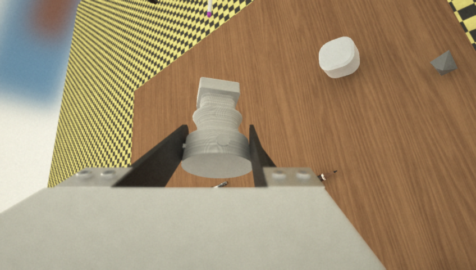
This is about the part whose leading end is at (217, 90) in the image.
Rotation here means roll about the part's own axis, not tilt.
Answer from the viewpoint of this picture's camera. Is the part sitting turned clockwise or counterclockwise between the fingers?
clockwise

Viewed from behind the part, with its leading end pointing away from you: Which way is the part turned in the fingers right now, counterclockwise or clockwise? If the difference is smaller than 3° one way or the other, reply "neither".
clockwise

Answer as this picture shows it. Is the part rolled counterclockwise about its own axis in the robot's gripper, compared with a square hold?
no

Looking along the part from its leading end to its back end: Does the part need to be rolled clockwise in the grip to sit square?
yes
